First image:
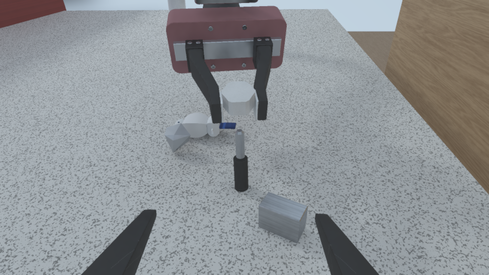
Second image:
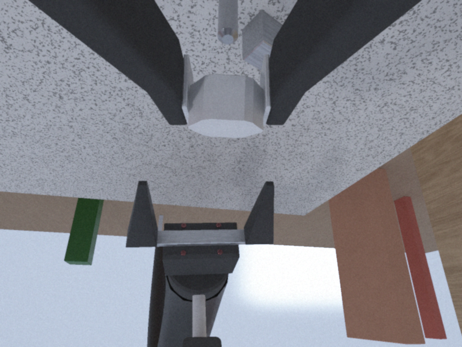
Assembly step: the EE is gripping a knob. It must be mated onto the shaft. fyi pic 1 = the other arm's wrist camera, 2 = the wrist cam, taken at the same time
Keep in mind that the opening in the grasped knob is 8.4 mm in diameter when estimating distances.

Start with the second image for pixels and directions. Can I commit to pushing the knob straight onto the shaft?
No. Tilt the knob's rear end 18.2° towards the camera, pivoting on its leading end. Then push it straight on.
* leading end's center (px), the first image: (238, 105)
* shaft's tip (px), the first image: (239, 130)
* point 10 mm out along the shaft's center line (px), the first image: (239, 120)
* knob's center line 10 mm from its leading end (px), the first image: (238, 95)
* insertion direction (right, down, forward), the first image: [0.02, 0.84, 0.54]
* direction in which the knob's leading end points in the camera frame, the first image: [0.01, 0.63, 0.77]
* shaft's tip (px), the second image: (227, 39)
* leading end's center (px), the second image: (227, 88)
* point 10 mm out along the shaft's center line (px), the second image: (227, 59)
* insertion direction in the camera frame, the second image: [0.01, -0.91, 0.42]
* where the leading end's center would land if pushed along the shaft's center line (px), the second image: (227, 39)
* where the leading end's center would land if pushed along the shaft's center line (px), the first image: (239, 130)
